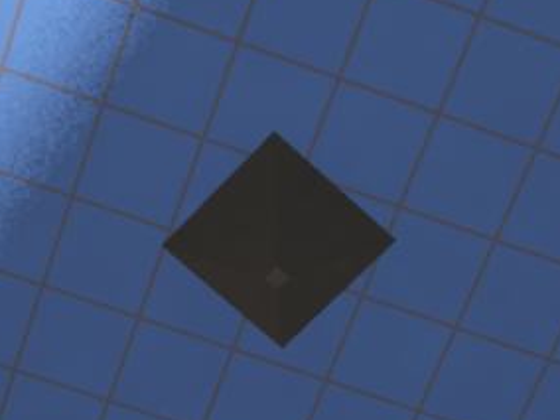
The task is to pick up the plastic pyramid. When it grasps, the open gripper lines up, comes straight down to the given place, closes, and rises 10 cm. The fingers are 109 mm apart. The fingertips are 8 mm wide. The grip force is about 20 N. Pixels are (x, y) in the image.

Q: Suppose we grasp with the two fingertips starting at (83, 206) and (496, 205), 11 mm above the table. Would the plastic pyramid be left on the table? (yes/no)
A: yes
